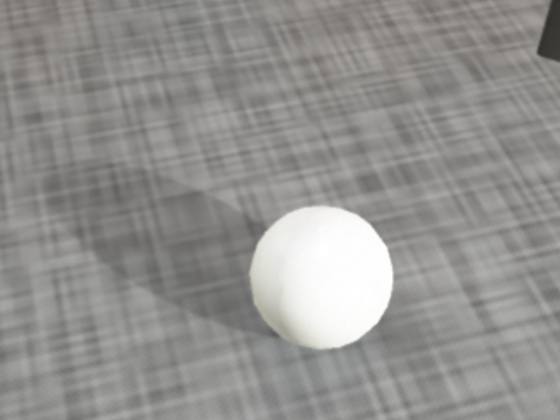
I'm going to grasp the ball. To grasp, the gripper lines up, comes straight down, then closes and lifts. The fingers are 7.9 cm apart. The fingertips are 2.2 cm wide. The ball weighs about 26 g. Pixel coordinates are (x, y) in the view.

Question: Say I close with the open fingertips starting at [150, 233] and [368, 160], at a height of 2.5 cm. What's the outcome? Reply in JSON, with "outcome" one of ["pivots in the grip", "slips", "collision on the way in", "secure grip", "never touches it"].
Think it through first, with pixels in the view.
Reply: Way in: clear.
Between the pads: nothing. They close 0.4 cm to the side of it.
Answer: {"outcome": "never touches it"}
